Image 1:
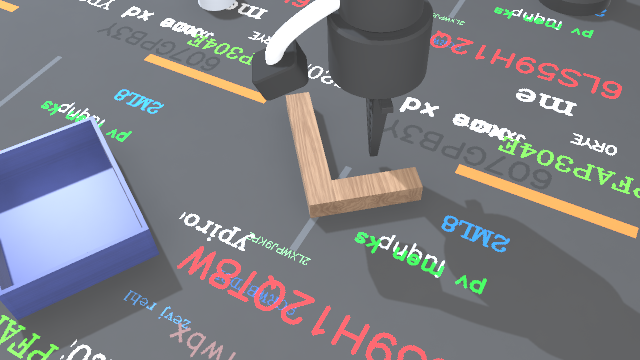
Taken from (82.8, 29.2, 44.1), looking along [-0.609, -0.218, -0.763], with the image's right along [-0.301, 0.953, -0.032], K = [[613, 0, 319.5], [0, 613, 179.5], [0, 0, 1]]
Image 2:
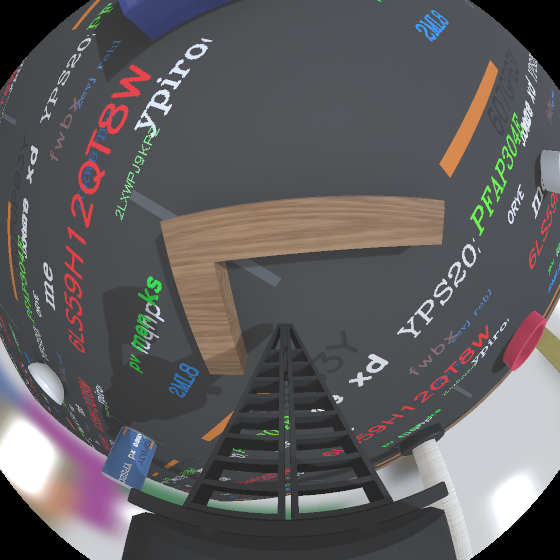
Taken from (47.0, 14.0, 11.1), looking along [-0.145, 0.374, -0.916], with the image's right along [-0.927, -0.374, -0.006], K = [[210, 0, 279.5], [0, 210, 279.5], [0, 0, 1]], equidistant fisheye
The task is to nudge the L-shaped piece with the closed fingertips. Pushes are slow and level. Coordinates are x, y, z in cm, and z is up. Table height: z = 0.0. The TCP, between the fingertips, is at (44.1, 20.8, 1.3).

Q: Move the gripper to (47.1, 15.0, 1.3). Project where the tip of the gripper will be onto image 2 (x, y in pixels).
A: (271, 212)

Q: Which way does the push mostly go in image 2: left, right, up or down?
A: up

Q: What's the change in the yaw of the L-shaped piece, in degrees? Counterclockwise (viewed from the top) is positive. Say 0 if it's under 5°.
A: 0

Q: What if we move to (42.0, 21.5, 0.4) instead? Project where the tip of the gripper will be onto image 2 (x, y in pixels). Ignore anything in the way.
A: (308, 337)

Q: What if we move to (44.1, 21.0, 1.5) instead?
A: (283, 334)

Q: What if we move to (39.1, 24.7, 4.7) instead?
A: (333, 424)

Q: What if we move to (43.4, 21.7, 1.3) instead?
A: (288, 342)

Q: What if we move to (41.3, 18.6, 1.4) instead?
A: (344, 313)
